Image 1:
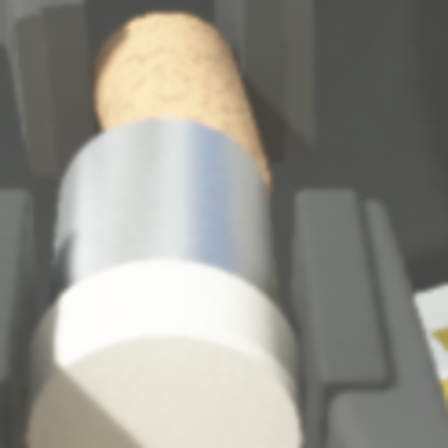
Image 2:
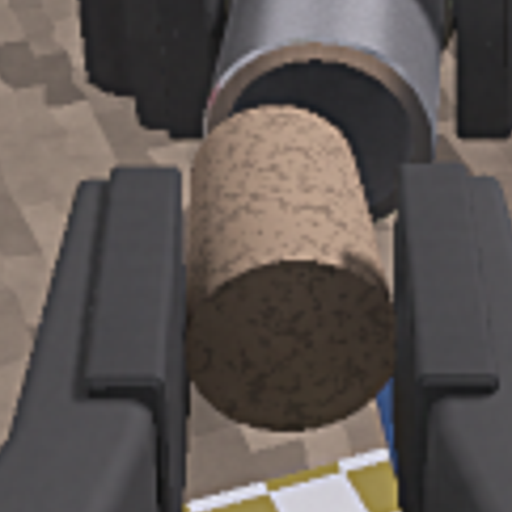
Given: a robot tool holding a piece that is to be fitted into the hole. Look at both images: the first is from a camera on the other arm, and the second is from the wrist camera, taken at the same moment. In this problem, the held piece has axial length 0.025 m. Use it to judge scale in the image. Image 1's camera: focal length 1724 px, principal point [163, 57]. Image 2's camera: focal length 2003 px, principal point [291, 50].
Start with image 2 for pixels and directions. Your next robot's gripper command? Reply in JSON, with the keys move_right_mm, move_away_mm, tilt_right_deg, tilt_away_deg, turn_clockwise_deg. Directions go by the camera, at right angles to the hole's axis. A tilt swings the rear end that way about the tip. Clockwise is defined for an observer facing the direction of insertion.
{"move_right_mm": 3.5, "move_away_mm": -2.2, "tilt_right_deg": -9, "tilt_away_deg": 2, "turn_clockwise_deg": 0}
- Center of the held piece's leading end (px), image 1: [201, 195]
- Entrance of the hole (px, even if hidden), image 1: [163, 204]
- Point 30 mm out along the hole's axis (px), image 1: [163, 61]
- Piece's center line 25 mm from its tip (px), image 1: [163, 77]
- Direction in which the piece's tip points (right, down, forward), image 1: [0.16, 0.48, -0.86]
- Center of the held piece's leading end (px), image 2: [273, 176]
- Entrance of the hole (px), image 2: [319, 140]
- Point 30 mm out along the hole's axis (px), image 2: [288, 346]
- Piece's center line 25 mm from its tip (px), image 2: [292, 348]
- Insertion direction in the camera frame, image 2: [0.09, -0.49, 0.87]
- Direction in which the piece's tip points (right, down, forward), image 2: [-0.07, -0.48, 0.87]
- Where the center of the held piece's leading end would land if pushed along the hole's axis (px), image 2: [277, 154]
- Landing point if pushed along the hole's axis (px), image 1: [202, 216]

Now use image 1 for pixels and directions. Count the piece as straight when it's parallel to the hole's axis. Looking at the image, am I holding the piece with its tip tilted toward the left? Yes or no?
No
